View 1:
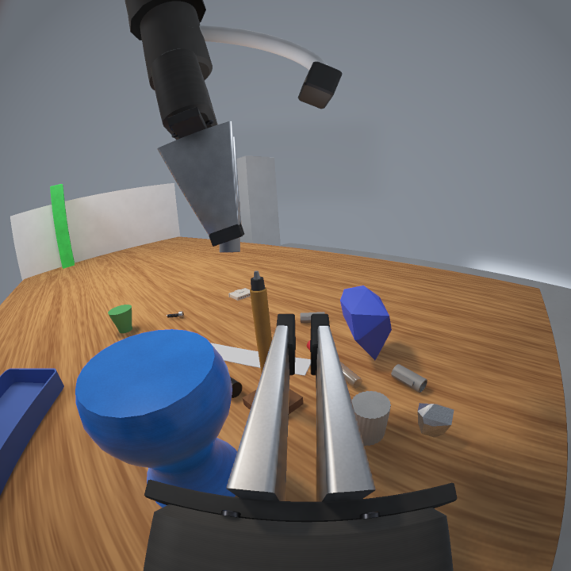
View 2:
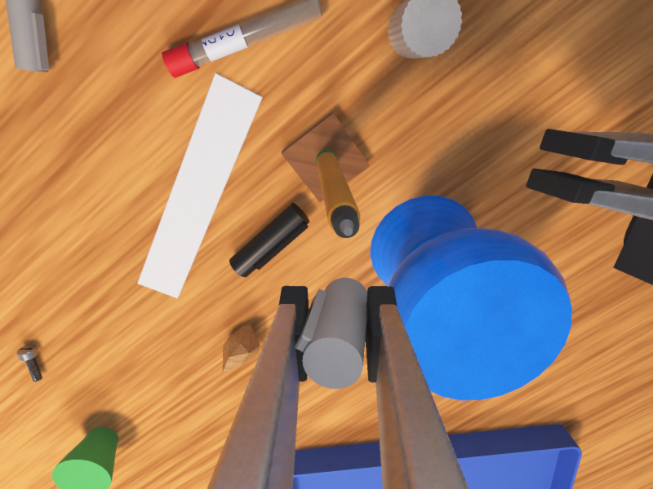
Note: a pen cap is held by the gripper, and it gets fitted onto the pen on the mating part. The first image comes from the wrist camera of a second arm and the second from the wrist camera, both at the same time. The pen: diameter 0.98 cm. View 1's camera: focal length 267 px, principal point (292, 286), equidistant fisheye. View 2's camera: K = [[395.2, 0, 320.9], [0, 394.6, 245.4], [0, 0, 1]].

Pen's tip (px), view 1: (256, 271)
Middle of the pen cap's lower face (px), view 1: (229, 252)
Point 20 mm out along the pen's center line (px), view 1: (253, 241)
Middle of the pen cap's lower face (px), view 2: (346, 297)
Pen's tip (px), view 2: (348, 231)
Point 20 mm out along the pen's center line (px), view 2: (356, 258)
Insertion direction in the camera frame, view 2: [-0.05, -0.41, 0.91]
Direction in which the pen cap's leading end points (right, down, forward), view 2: [0.15, -0.33, 0.93]
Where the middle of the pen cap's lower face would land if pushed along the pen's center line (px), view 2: (341, 275)
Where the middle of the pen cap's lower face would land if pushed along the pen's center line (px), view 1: (232, 273)
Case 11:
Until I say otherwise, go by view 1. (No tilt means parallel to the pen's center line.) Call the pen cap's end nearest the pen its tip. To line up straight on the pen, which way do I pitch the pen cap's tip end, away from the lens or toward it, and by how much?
Away from the lens, 11°
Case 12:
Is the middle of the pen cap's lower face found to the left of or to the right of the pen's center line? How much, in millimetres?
16.1 mm left
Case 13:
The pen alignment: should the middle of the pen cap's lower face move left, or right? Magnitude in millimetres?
16.1 mm right
